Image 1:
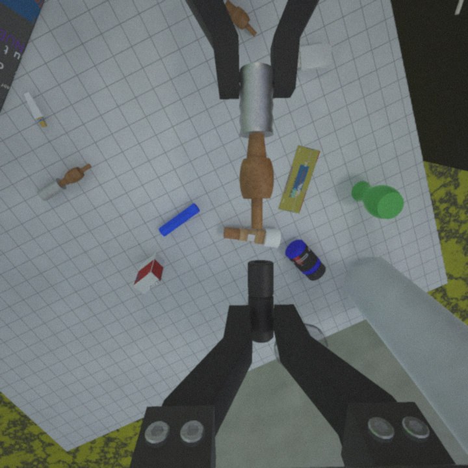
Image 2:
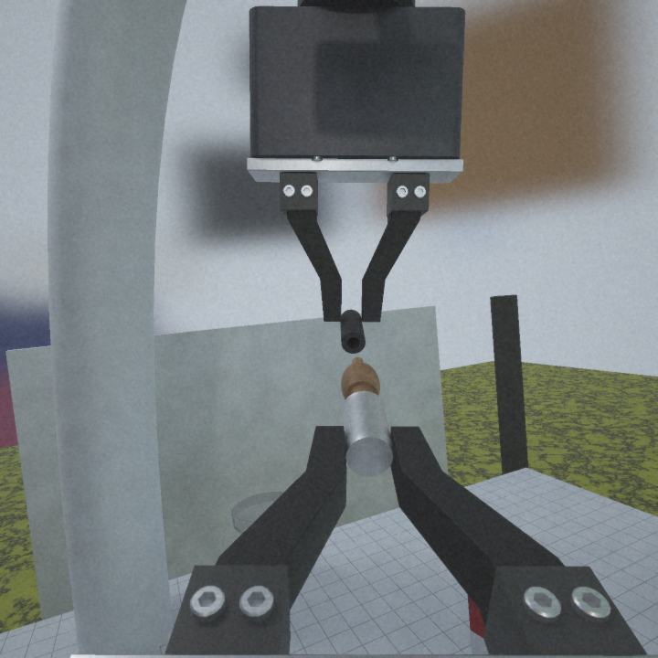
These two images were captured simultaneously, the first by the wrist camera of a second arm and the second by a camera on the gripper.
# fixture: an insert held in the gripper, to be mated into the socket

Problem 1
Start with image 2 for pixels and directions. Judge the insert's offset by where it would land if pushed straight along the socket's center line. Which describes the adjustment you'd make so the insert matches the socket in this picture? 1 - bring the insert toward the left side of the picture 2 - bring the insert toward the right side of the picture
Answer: 1
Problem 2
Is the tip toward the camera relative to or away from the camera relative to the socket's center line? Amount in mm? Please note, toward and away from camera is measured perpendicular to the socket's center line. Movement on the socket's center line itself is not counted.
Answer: away, 3.1 mm
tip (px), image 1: (256, 228)
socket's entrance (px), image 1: (260, 262)
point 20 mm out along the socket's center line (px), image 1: (260, 214)
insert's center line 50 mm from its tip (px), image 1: (256, 107)
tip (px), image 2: (357, 362)
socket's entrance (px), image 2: (353, 342)
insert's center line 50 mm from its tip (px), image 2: (365, 428)
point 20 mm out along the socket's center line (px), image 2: (355, 361)
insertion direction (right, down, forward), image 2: [0.01, -0.34, 0.94]
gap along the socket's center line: 14.0 mm
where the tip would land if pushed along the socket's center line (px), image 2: (355, 349)
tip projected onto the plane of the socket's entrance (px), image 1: (257, 260)
